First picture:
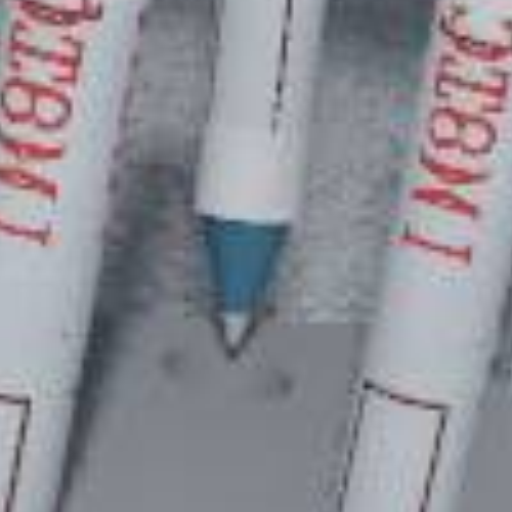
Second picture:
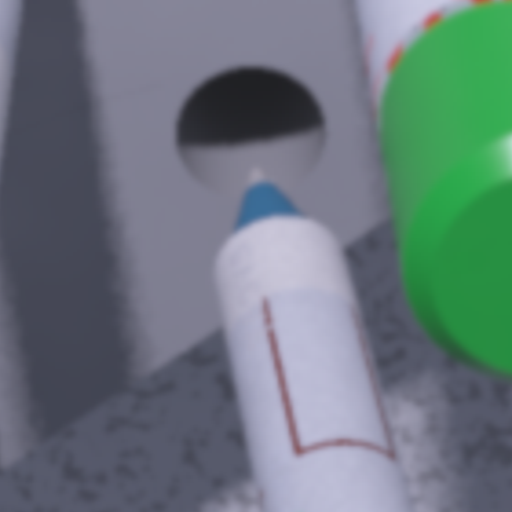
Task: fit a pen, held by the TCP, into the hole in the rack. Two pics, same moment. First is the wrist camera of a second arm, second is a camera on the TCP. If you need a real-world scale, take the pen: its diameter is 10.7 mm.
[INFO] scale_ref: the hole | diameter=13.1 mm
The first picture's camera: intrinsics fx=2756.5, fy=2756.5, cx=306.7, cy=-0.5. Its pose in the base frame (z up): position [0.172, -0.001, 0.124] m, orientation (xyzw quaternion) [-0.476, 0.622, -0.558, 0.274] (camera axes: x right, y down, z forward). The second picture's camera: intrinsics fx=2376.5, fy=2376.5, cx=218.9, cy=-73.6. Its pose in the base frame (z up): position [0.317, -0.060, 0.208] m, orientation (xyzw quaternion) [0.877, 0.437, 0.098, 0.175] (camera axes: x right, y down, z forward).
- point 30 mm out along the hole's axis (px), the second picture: (263, 324)
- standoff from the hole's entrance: 2.0 mm
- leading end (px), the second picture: (256, 173)
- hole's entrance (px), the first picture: (226, 373)
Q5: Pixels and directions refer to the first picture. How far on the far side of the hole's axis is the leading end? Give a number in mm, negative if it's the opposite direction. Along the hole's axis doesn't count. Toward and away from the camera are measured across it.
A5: 2.8
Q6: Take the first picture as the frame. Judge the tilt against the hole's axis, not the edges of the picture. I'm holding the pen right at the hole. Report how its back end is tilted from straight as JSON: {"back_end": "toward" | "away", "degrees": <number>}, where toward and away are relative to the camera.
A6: {"back_end": "away", "degrees": 8.7}
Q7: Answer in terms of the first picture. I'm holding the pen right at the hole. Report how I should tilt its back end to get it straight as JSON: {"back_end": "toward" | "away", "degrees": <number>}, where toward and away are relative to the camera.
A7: {"back_end": "toward", "degrees": 8.7}
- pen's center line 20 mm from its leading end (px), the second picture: (292, 325)
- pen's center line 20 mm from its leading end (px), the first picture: (255, 143)
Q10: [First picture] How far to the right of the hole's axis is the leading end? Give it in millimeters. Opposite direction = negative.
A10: 0.1
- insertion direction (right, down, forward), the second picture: [-0.02, -0.39, 0.92]
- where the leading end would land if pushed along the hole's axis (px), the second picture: (255, 162)
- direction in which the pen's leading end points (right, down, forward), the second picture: [-0.13, -0.51, 0.85]
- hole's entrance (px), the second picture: (250, 133)
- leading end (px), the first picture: (233, 344)
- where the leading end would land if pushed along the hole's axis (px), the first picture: (229, 363)
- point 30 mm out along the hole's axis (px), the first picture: (284, 80)
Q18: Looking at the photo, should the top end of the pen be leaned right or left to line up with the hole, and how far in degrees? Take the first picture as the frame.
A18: Right, 4.9°
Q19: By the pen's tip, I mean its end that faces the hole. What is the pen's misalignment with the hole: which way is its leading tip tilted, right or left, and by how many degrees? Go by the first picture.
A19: Right, 4.9 degrees
